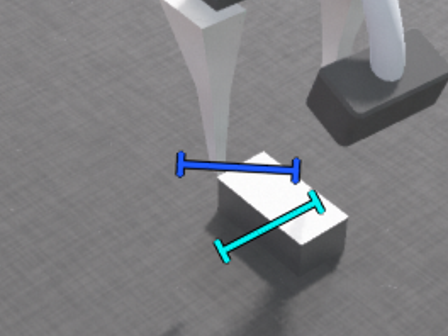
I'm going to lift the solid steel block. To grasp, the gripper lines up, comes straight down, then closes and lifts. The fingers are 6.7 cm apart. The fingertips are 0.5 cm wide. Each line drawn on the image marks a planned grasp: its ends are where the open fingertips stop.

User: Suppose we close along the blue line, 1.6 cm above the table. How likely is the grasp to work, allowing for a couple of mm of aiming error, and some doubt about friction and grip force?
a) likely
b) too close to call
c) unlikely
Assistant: c
